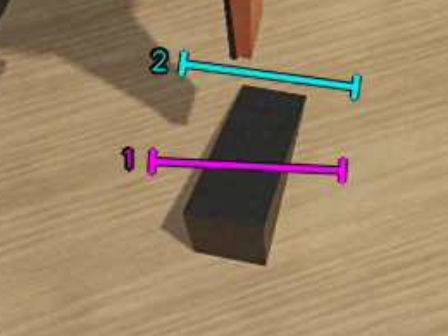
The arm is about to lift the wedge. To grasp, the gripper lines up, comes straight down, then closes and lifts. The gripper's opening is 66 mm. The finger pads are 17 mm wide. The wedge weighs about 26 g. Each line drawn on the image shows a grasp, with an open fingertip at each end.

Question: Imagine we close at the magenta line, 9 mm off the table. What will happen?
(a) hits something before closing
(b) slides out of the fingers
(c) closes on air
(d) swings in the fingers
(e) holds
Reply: e
